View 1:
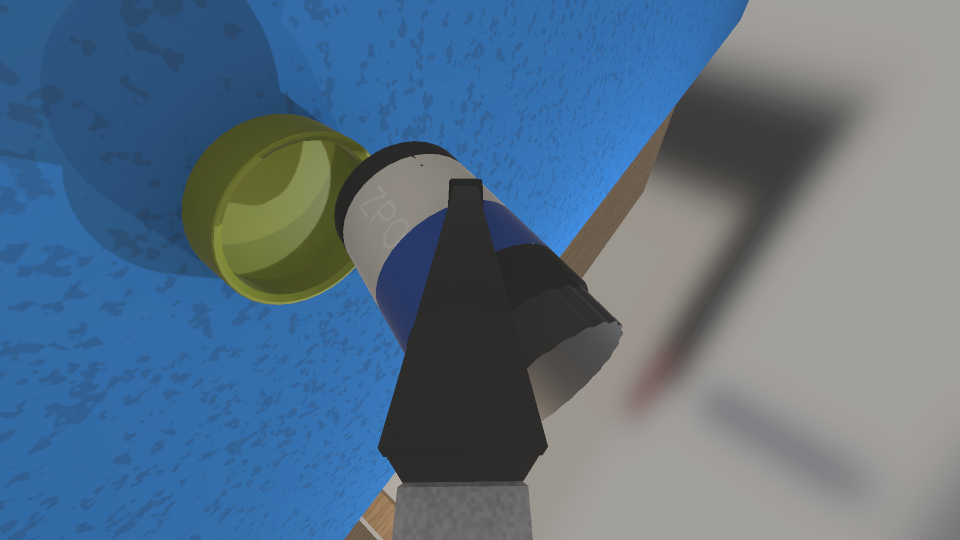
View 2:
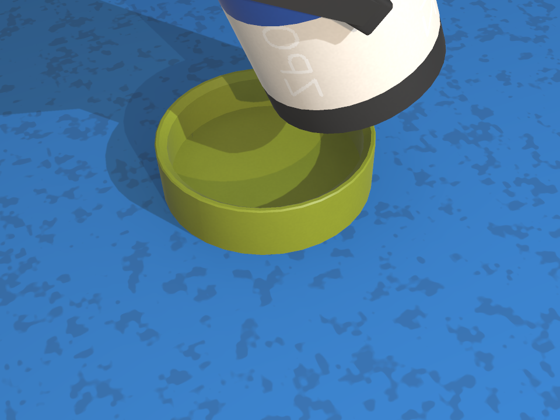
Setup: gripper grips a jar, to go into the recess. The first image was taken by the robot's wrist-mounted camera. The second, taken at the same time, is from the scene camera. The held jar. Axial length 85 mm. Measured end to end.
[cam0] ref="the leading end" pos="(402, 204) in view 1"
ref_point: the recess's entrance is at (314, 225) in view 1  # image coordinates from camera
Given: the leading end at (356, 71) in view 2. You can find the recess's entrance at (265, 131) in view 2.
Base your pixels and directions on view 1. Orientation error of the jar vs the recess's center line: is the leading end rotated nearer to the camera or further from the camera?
further

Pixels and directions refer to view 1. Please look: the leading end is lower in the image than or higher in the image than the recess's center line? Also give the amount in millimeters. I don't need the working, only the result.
higher, 23.0 mm

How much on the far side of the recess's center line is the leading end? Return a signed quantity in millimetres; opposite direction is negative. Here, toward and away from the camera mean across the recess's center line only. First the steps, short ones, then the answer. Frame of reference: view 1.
View 1: leading end at (402, 204), recess at (314, 225)
View 2: leading end at (356, 71), recess at (265, 131)
Let g be the gap along the axis, d the offset away from view 1's camera, and s the offset downward in view 1
s ≈ -23.0 mm
In view 1 it looks 19.2 mm out along the axis: 0.7 g + 0.71 d + 0.08 s = 19.2
In view 2 it looks 15.7 mm out along the axis: 0.77 g - 0.46 d - 0.44 s = 15.7
Solving: g = 15.7 mm, d = 14.2 mm
Final answer: 14.2

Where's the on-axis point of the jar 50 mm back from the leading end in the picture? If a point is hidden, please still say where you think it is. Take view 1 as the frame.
(474, 296)

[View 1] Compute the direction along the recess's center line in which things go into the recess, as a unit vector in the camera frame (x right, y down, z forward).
[-0.79, -0.47, 0.39]

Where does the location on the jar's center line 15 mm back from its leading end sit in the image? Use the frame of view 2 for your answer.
(340, 29)

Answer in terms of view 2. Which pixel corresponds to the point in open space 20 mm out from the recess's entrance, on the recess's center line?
(262, 74)

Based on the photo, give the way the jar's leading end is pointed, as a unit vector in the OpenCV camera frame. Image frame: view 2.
[0.35, 0.59, 0.73]

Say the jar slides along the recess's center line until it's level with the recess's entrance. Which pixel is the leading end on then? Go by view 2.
(352, 115)

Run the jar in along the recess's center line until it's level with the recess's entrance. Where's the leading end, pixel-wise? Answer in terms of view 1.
(373, 187)

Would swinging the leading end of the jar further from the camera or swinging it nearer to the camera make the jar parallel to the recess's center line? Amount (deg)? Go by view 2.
nearer, 5°

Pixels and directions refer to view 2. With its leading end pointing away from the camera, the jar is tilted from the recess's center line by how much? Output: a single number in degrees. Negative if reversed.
5
